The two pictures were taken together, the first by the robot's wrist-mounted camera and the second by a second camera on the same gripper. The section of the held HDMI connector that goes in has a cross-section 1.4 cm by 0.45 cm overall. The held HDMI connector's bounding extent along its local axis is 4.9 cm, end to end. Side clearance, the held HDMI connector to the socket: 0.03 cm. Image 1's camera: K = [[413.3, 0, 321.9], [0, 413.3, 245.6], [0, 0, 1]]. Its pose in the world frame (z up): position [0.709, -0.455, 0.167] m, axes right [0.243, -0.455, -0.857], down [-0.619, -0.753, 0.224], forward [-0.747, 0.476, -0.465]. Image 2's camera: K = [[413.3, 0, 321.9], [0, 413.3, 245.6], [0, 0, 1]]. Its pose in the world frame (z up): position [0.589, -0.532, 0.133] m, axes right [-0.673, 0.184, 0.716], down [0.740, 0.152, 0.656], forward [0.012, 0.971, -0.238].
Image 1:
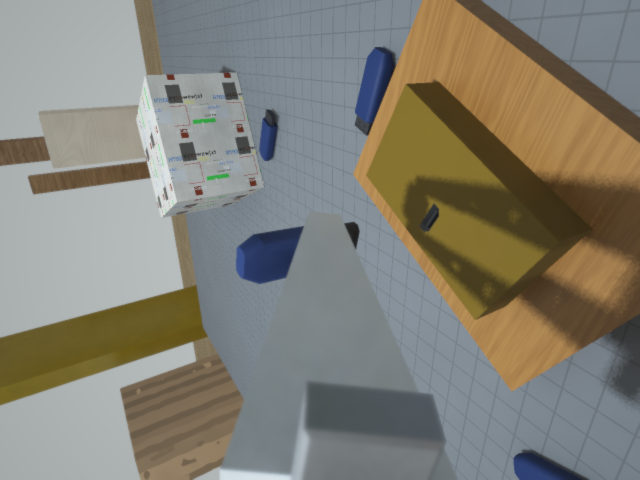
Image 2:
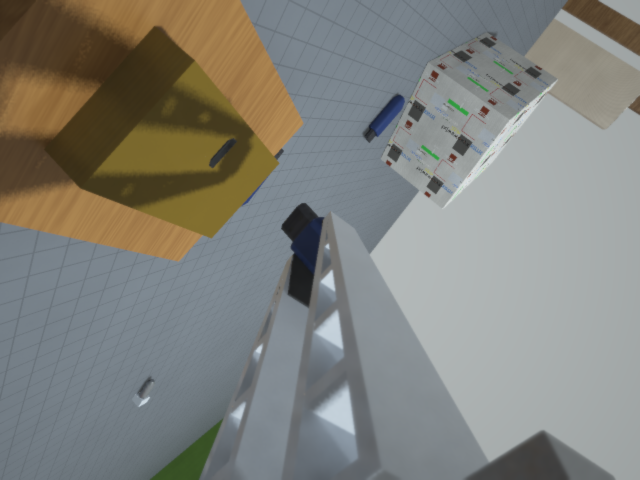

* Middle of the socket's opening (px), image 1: [430, 219]
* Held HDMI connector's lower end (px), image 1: [354, 239]
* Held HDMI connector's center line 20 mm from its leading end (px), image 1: [312, 248]
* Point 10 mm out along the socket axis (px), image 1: [413, 223]
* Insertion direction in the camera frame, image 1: [0.86, -0.22, 0.46]
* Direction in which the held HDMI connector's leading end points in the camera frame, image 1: [0.83, -0.17, 0.53]
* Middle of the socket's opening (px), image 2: [222, 152]
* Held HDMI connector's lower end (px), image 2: [291, 215]
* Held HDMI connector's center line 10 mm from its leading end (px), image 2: [308, 233]
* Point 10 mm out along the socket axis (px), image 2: [238, 167]
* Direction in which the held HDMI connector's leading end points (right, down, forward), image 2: [-0.65, -0.72, 0.24]
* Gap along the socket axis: 41.0 mm
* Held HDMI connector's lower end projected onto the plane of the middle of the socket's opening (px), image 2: [222, 151]
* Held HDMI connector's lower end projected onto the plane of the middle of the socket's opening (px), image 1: [430, 219]
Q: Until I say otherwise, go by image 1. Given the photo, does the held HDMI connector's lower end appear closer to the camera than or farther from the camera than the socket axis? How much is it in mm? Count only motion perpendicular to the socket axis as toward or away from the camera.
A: 0.1 mm farther
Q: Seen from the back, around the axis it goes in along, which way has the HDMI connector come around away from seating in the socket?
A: Counterclockwise
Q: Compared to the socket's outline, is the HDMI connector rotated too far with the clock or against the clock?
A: against
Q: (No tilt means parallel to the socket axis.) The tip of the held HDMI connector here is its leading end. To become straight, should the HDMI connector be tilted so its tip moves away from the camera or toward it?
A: It should be tilted so its tip moves toward the camera.
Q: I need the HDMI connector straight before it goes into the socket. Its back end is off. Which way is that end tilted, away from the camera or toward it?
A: Toward the camera.
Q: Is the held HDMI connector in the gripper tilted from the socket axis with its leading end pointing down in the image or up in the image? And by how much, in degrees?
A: 3° down
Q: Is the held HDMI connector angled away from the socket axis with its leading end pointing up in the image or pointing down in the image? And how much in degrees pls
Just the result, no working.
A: 3° down
